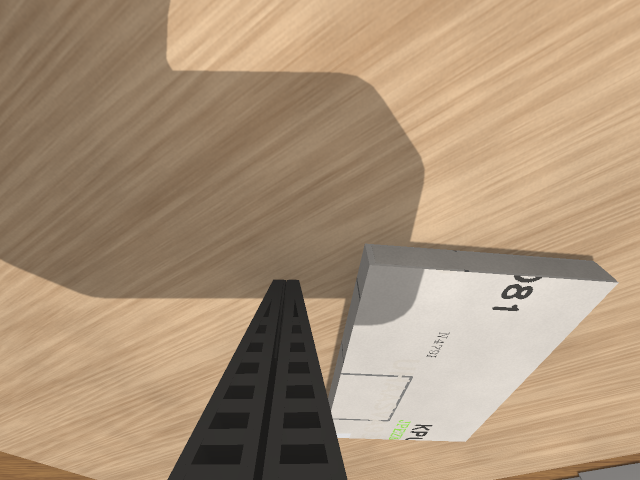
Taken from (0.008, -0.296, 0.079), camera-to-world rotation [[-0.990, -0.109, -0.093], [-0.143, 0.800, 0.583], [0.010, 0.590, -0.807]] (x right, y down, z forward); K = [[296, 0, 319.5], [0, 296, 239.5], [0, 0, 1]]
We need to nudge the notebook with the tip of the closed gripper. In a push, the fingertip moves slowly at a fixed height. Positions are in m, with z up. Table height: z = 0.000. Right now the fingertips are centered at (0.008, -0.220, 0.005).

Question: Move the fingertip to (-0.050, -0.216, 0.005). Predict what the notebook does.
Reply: It slides, and turns clockwise by about 20° (seen from above).

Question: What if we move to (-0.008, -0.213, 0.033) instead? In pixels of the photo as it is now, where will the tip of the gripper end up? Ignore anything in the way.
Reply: (331, 380)
